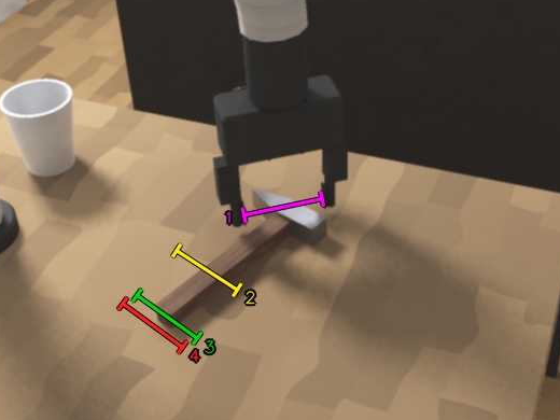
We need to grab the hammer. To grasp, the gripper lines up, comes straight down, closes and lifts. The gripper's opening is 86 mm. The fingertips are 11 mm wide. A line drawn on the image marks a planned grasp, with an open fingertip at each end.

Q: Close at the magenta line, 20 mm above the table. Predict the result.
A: It's held firmly, and lifts cleanly.
